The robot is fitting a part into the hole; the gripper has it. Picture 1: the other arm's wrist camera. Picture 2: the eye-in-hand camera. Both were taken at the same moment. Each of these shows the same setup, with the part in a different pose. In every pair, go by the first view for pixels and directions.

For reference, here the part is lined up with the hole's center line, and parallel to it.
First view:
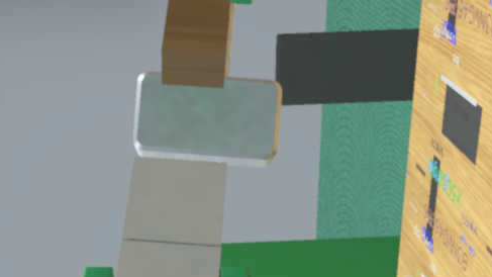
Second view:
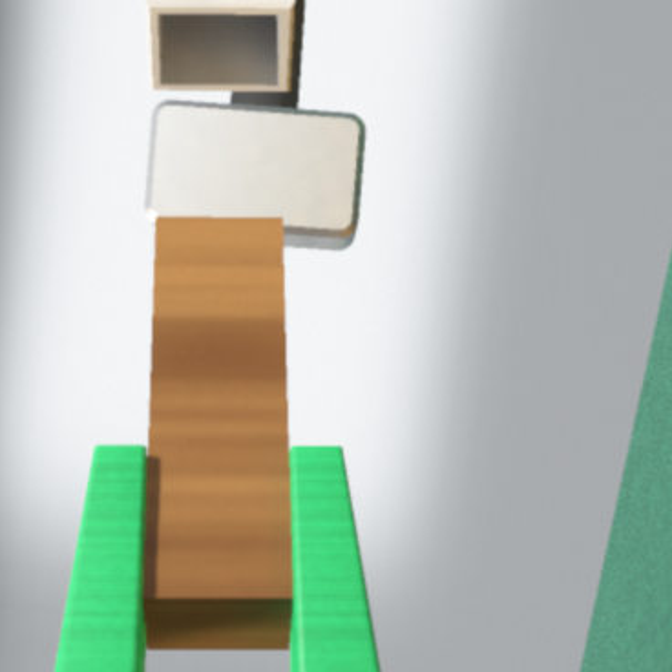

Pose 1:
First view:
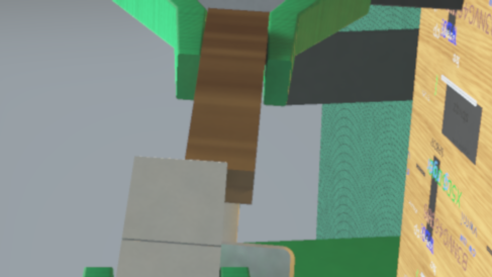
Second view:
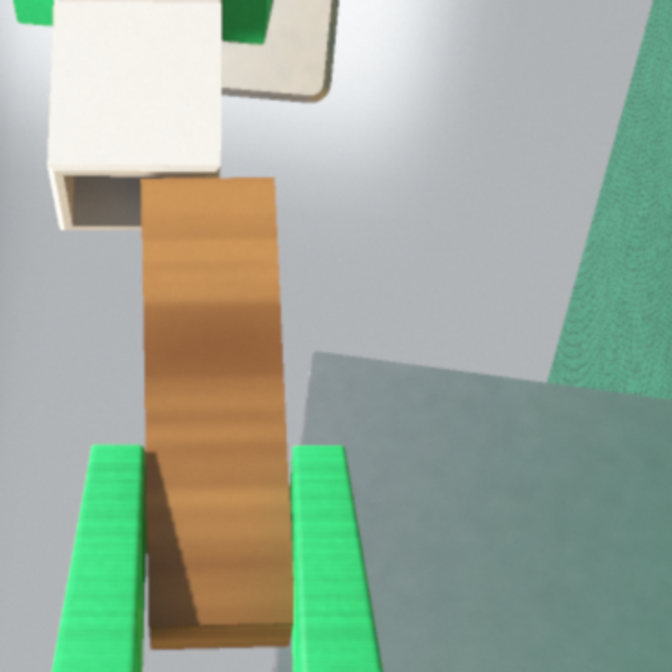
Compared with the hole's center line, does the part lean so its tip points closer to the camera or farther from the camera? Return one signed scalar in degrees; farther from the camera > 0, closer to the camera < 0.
0

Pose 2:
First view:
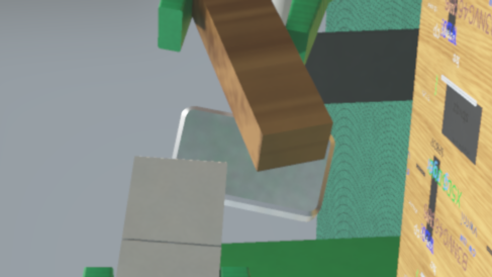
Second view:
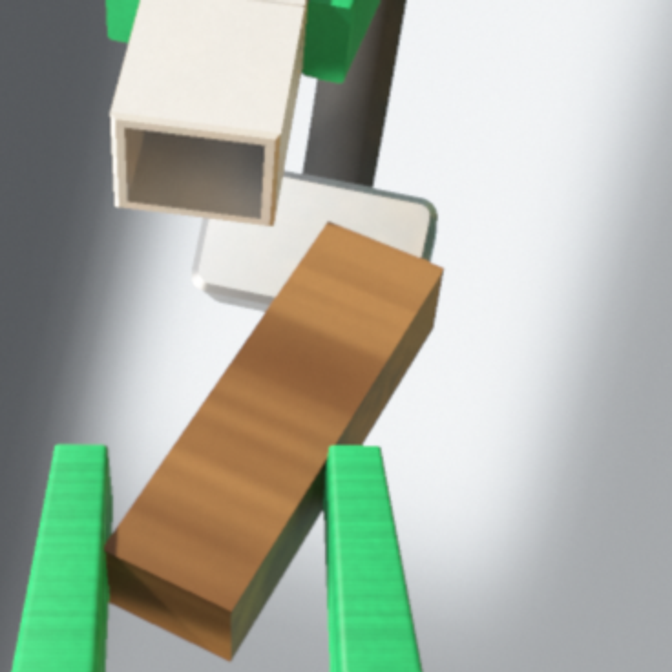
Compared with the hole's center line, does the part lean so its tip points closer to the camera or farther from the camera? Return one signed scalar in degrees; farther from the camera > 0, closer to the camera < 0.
1
